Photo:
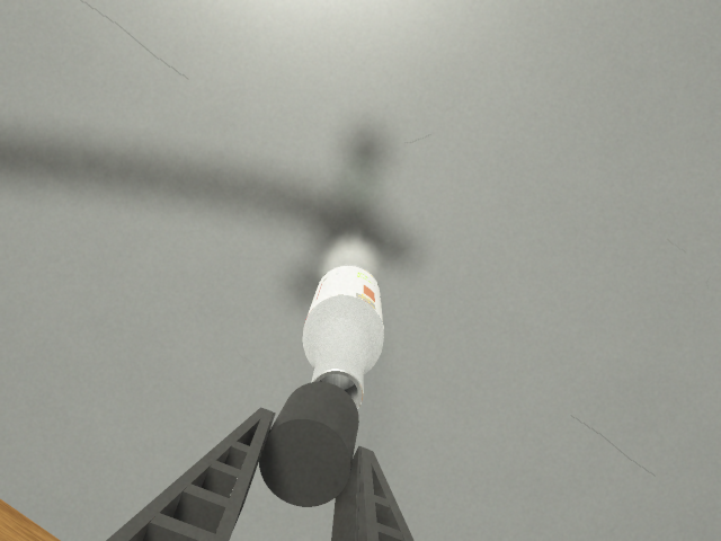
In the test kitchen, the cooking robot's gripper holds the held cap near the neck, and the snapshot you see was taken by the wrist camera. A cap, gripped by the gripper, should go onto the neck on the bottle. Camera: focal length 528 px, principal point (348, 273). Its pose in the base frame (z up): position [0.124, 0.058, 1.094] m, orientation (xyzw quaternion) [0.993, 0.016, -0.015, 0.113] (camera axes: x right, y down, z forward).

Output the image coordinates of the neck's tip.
(336, 394)
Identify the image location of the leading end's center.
(320, 418)
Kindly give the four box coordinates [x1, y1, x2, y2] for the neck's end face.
[309, 369, 362, 419]
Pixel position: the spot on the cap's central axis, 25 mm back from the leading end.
(304, 462)
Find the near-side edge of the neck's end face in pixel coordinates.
(339, 369)
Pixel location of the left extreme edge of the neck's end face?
(309, 390)
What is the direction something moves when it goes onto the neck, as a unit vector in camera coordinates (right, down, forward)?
[0.03, -0.22, 0.97]
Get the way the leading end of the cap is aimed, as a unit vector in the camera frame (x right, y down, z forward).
[0.09, -0.13, 0.99]
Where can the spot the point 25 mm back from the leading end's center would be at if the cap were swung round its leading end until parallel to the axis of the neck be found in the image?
(311, 472)
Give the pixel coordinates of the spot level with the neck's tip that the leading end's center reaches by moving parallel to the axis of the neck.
(324, 396)
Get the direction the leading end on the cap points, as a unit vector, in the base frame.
[0.06, -0.09, -0.99]
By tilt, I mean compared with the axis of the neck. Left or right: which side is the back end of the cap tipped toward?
Left
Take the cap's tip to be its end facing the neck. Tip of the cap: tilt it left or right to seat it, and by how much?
Left by 4°
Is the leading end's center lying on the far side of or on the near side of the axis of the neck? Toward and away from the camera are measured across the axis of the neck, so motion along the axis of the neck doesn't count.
Far side
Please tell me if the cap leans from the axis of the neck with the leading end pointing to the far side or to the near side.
Far side
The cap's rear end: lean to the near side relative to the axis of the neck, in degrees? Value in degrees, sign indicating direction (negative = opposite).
+5
